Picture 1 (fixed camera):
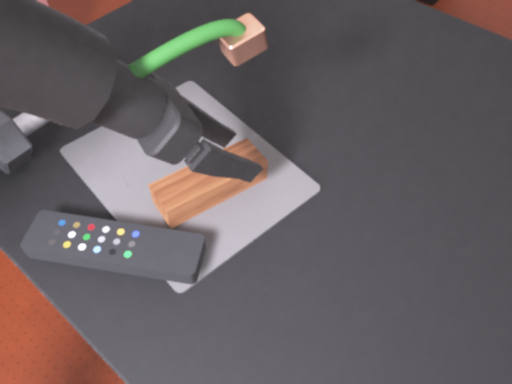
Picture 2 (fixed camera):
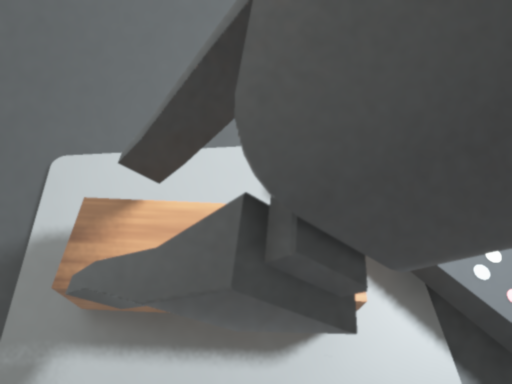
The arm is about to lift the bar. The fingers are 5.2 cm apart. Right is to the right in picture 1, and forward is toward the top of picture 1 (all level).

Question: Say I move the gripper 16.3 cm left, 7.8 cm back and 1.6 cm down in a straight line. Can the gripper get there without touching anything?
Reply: No
